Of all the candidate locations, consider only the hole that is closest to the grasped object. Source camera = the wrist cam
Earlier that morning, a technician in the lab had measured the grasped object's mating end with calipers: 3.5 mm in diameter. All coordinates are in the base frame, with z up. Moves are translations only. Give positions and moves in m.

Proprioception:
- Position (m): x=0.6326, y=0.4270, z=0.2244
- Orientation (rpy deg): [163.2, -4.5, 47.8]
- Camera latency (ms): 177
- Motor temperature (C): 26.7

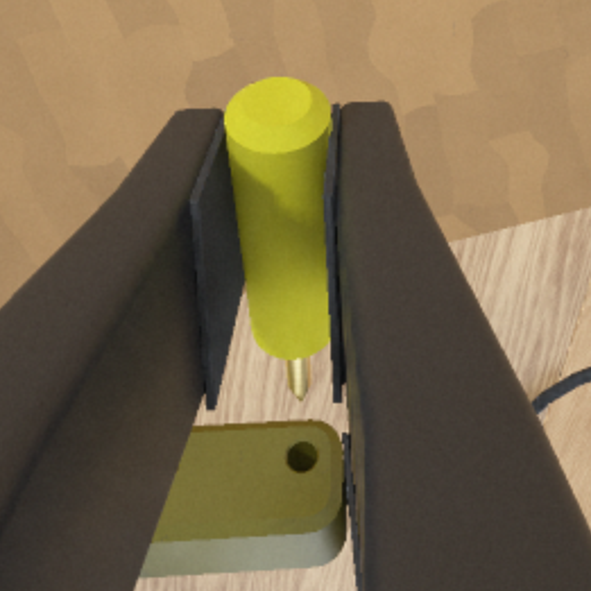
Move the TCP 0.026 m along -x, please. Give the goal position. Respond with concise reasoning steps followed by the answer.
Now at x=0.6326, y=0.4270, z=0.2244
Move by x=-0.0260, y=0.0000, z=0.0000
x: 0.6326 - 0.0260 = 0.6066
y: 0.4270 + 0.0000 = 0.4270
z: 0.2244 + 0.0000 = 0.2244
=> x=0.6066, y=0.4270, z=0.2244
